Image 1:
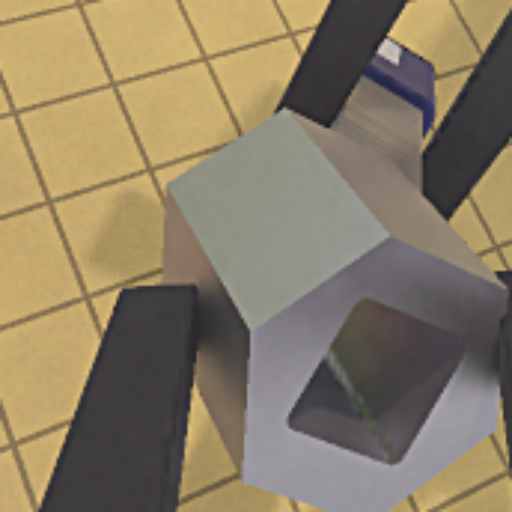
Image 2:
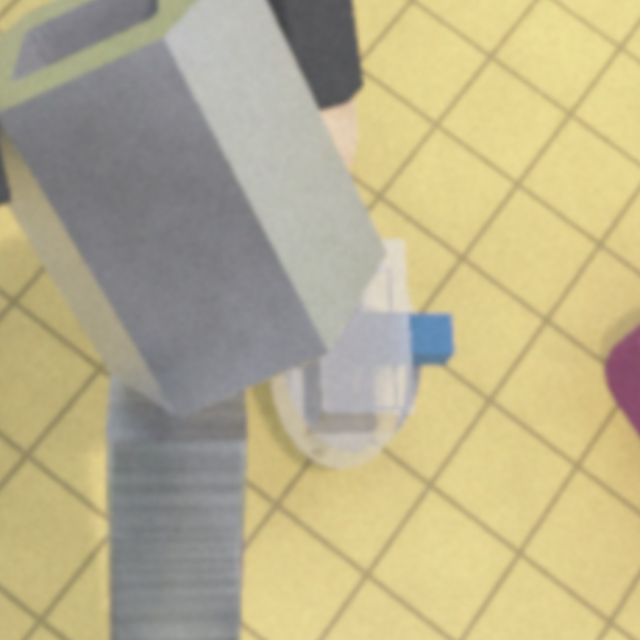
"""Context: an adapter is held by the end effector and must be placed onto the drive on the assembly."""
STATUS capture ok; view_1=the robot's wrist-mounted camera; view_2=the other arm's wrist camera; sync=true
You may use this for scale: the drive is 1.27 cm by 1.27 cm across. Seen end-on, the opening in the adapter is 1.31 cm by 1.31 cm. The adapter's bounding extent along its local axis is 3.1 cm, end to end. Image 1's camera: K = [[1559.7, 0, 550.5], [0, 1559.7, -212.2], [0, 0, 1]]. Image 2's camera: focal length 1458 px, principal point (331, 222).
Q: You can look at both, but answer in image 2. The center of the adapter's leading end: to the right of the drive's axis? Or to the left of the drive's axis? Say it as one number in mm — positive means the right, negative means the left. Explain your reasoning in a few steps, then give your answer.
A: Leading end at (248, 315), drive at (177, 400)
Gap along the axis ≈ 7.5 mm
Pushed straight on, it lands at (246, 384)
Its miss has a component of 68.3 px to the right
Scale that way ≈ 10.73 px/mm
Offset = 68.3 / 10.73 = 6.4 mm
So: 6.4
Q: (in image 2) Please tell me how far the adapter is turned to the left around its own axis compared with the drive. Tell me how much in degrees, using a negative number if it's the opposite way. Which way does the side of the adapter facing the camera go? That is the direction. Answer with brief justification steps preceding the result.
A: Across its leading end, its midline runs from (119, 371) to (380, 259)
Matched to the drive, that would run from (119, 371) to (380, 259)
So it's rolled about 0°
So: 0
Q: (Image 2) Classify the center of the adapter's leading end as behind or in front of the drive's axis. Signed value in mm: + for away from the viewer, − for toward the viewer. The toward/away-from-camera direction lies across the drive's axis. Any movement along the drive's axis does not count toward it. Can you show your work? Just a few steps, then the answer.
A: Image 2: leading end at (248, 315), drive at (177, 400)
Image 1: leading end at (276, 231), drive at (345, 225)
Let g be the gap along the axis, d the offset away from image 2's camera, and s the offset to the right in image 2
s ≈ 6.4 mm
In image 2 it looks 7.7 mm out along the axis: 0.83 g + 0.55 d - 0.02 s = 7.7
In image 1 it looks 2.2 mm out along the axis: 0.21 g + 0.92 d - 0.32 s = 2.2
Solving: g = 7.5 mm, d = 2.9 mm
So: 2.9
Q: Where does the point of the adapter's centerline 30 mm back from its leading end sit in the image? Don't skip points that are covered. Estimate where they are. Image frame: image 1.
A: (374, 375)
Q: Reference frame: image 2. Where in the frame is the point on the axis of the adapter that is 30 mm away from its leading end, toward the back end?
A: (95, 36)
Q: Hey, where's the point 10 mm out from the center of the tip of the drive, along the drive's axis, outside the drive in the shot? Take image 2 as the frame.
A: (178, 306)
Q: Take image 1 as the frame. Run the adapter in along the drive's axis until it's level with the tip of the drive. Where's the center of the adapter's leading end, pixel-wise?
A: (283, 216)
